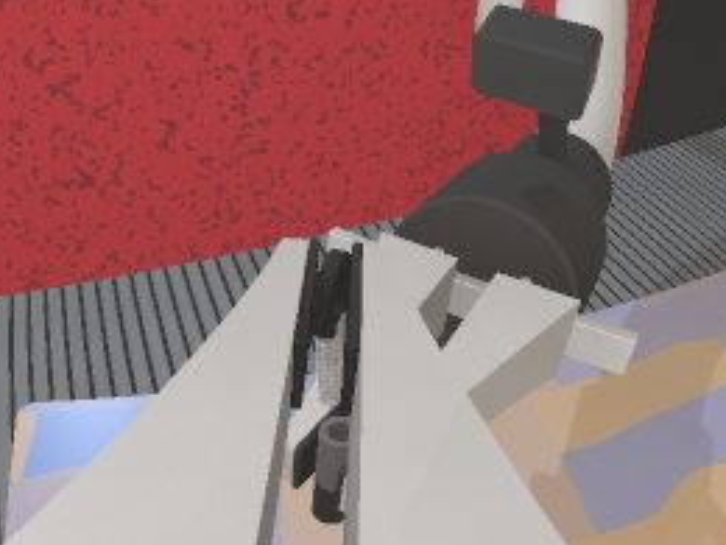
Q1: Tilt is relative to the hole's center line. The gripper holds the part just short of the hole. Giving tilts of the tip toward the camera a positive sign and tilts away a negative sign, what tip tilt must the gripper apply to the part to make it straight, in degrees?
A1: +3.9°
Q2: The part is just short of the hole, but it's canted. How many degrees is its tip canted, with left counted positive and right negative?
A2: -2.5°
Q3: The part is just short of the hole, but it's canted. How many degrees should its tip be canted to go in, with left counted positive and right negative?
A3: +2.5°
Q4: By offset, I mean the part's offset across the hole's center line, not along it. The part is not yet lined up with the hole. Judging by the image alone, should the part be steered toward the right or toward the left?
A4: Toward the right
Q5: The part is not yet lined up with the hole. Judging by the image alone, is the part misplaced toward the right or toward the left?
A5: Toward the left
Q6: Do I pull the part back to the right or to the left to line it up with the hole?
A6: right
